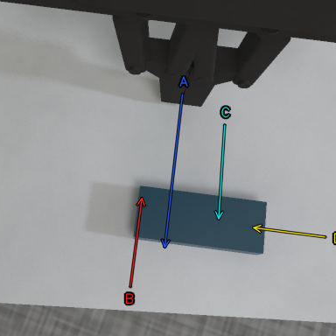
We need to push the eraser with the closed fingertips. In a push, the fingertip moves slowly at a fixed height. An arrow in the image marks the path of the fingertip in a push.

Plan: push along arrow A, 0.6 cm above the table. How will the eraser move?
It slides, and turns counterclockwise by about 45° (seen from above).

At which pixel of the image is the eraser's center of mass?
(199, 220)

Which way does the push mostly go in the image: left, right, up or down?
down

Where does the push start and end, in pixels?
From (182, 94) to (164, 247)
